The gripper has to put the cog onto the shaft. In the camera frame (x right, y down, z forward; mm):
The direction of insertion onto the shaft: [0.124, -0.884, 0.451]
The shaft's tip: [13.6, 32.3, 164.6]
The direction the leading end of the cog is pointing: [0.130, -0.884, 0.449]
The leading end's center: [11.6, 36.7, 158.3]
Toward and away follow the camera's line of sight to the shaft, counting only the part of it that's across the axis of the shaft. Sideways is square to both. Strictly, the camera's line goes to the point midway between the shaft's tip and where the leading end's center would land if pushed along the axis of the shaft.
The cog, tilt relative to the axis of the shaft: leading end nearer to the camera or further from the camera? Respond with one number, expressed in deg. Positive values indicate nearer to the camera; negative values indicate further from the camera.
0.1

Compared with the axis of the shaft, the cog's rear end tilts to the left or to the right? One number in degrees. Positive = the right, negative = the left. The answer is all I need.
-0.4

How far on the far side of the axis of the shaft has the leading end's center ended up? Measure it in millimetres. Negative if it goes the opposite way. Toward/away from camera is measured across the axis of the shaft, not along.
-3.6

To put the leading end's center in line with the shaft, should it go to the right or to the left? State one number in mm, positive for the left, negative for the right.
-1.0
